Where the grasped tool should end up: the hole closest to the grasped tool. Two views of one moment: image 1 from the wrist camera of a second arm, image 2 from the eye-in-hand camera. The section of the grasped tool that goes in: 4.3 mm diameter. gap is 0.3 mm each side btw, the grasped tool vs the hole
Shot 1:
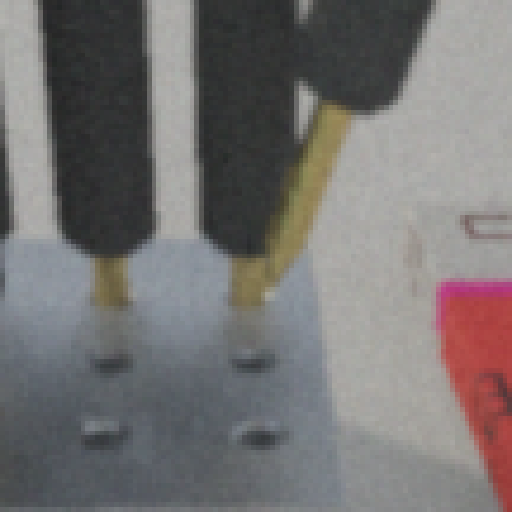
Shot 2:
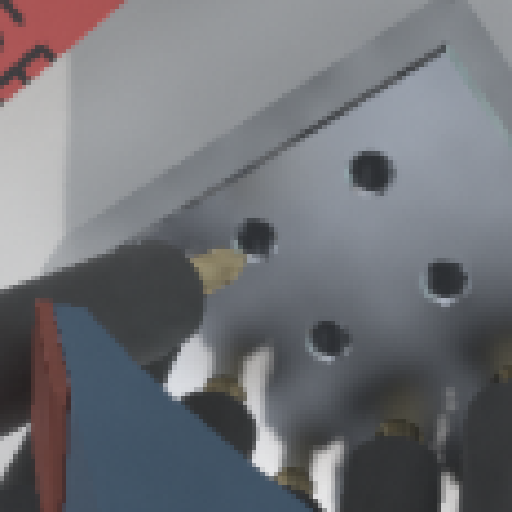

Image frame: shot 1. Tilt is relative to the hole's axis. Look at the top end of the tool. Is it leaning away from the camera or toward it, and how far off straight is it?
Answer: Away from the camera, 5 degrees
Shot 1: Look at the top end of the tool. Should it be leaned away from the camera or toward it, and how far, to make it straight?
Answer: Toward the camera, 5 degrees
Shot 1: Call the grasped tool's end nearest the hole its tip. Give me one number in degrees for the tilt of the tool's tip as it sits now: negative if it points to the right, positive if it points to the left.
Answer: +19°
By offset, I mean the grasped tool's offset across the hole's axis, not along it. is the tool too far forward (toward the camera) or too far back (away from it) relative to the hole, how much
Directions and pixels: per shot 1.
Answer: too far forward, 1.3 mm
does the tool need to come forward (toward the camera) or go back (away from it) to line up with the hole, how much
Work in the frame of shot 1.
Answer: back, 1.3 mm
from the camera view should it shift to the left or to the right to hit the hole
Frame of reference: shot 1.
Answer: to the left
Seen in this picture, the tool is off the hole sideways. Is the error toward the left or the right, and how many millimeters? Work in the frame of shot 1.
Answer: Toward the right, 1.5 mm
